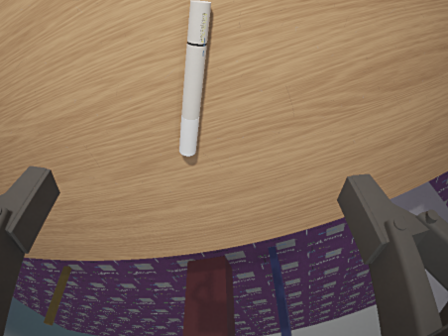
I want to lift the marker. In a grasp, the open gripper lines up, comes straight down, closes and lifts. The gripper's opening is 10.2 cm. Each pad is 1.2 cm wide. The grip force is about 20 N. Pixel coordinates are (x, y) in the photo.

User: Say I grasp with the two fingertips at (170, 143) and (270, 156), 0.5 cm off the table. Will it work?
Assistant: Yes.
